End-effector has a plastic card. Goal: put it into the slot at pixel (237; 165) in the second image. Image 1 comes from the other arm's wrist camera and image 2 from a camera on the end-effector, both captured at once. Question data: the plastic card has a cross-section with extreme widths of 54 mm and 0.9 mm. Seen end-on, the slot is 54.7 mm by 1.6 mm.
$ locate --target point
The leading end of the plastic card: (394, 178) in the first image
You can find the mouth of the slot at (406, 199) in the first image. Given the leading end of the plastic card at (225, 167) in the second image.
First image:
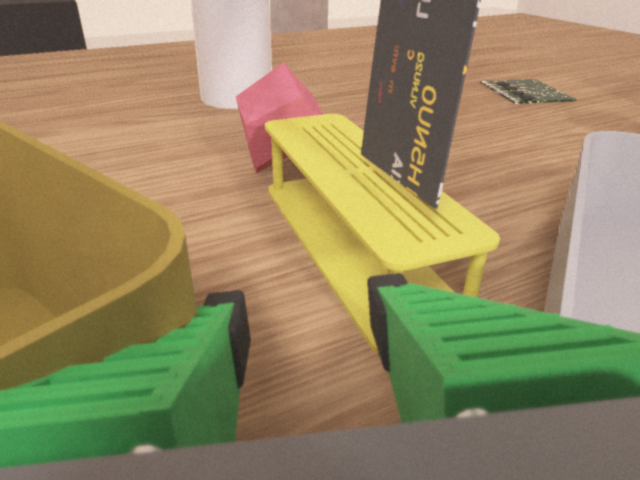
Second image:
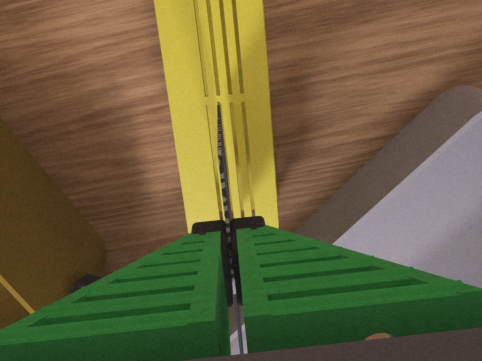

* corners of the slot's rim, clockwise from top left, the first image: (371, 170), (375, 170), (449, 235), (445, 236)
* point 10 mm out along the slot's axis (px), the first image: (409, 173)
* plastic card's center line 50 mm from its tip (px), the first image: (419, 24)
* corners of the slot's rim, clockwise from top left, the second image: (229, 104), (233, 104), (245, 221), (241, 221)
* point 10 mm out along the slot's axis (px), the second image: (236, 173)
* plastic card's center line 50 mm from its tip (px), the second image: (228, 209)
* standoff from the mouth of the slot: 7.7 mm
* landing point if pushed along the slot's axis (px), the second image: (227, 161)
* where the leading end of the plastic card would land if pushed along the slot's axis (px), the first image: (392, 198)
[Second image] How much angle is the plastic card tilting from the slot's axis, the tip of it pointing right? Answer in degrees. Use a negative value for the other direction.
-5
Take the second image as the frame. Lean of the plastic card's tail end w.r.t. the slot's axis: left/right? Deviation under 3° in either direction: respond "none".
right
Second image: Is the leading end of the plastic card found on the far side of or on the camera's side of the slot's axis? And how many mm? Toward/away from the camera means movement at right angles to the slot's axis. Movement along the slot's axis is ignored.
camera's side, 0.8 mm
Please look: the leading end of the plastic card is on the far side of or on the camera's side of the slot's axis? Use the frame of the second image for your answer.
camera's side
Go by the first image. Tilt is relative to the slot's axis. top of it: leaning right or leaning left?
right
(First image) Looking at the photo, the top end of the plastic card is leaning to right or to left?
right
